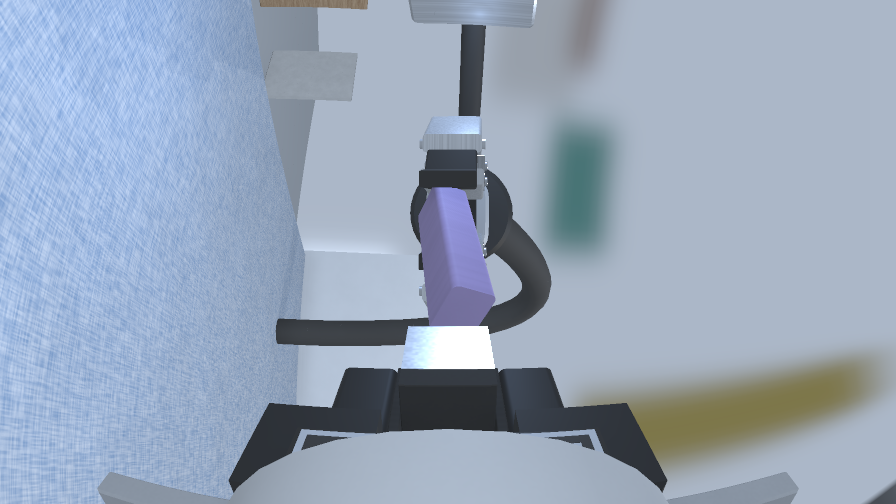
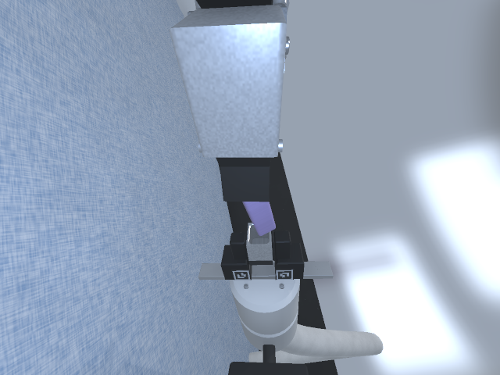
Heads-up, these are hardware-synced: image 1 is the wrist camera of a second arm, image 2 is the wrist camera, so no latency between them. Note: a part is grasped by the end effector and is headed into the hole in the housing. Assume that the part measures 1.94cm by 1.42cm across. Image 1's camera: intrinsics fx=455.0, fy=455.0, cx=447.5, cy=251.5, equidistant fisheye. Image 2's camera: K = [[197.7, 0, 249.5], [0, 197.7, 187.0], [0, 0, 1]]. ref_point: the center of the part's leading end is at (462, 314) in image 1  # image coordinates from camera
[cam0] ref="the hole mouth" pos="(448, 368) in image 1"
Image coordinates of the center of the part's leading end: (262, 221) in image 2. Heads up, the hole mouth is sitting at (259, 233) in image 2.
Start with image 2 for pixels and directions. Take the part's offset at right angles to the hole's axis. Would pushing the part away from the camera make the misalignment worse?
No

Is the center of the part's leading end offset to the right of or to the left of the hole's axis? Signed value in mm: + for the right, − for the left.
3.6

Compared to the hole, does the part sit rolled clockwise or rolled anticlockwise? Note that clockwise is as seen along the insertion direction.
Anticlockwise

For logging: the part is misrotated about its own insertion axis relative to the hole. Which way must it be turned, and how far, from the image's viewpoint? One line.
clockwise 23.8 degrees

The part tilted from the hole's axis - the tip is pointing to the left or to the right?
Right

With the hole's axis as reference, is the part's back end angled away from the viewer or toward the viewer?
Toward

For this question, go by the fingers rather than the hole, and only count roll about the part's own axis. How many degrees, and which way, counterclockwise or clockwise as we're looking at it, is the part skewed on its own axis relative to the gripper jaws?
20.7 degrees counterclockwise

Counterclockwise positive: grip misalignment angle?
+20.7°

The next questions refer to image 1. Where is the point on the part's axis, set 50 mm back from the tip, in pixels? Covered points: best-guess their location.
(445, 222)

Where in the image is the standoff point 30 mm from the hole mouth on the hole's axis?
(448, 317)

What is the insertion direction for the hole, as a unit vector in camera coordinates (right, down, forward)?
[0.00, 0.31, -0.95]

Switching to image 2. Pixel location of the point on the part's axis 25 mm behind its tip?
(255, 204)

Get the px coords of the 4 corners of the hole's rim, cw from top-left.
(250, 224), (268, 223), (268, 243), (248, 243)

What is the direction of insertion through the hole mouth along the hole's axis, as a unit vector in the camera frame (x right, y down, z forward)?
[0.10, 0.82, 0.57]

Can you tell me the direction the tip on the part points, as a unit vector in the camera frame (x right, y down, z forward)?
[0.22, 0.59, 0.78]

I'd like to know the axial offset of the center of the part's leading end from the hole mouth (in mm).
19.4 mm

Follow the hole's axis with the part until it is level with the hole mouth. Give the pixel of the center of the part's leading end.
(264, 239)

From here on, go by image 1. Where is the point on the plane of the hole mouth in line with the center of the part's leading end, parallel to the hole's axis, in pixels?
(464, 347)
